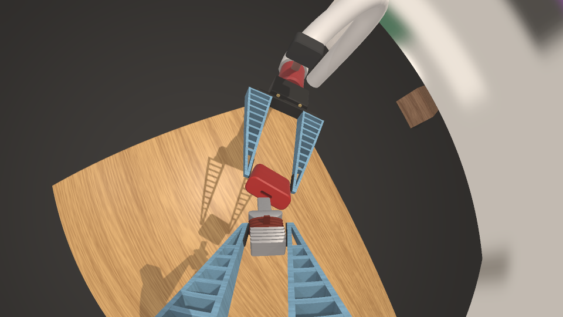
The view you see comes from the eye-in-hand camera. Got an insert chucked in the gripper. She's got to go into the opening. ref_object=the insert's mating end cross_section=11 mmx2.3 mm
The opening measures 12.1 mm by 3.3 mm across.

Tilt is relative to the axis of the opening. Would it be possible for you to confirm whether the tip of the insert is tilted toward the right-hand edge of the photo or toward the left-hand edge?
It is tilted toward the left-hand edge.
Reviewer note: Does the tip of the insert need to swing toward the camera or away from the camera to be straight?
The tip needs to swing 11° away from the camera.
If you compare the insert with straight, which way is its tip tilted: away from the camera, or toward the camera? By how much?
Toward the camera, 11 degrees
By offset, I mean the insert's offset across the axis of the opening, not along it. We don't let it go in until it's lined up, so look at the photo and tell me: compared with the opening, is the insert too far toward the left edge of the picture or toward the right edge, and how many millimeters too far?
Toward the left edge, 1 mm
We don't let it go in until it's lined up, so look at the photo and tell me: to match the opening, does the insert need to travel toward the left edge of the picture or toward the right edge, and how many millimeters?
Toward the right edge, 1 mm
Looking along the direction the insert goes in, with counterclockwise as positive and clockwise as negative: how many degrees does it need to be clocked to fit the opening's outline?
-28°
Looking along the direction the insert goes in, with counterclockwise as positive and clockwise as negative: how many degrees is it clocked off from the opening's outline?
28°
